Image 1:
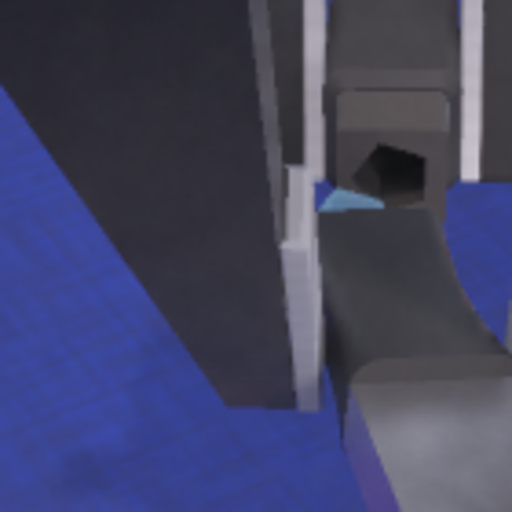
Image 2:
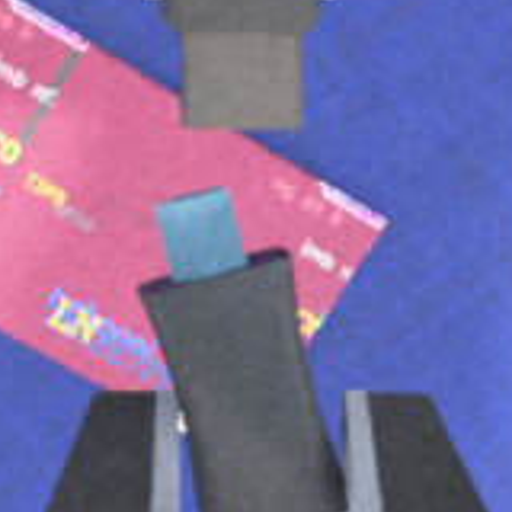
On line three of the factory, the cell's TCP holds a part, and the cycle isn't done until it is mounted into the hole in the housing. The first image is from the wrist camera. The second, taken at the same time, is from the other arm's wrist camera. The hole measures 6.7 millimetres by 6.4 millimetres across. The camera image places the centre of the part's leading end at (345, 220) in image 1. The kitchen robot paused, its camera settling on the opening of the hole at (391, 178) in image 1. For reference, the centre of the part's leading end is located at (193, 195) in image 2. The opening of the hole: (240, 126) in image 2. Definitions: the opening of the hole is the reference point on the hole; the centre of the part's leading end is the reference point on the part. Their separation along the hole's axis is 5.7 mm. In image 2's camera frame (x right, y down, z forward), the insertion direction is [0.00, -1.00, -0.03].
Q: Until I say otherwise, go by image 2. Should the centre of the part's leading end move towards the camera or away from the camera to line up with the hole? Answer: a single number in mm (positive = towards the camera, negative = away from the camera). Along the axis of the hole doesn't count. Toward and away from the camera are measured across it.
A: 0.8
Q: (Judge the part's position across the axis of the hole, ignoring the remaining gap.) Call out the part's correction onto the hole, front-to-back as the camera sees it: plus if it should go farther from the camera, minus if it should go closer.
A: -0.8 mm
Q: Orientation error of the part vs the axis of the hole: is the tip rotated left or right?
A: Left
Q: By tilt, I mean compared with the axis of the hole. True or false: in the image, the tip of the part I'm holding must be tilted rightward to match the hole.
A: True
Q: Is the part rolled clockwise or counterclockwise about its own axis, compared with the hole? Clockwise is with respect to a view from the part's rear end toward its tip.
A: Clockwise
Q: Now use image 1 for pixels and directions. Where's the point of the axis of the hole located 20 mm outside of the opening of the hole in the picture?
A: (390, 306)
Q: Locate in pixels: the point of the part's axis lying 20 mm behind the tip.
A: (406, 352)
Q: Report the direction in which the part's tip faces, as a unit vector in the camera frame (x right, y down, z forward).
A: [-0.24, -0.61, 0.76]
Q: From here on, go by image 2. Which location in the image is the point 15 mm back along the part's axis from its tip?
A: (238, 371)
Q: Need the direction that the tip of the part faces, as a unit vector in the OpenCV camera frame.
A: [-0.25, -0.97, -0.02]
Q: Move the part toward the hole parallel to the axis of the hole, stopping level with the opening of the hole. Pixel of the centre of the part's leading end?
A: (193, 125)
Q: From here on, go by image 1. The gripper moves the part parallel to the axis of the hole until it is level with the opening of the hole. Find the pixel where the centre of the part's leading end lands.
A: (347, 187)
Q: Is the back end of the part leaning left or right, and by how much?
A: Right, 15°
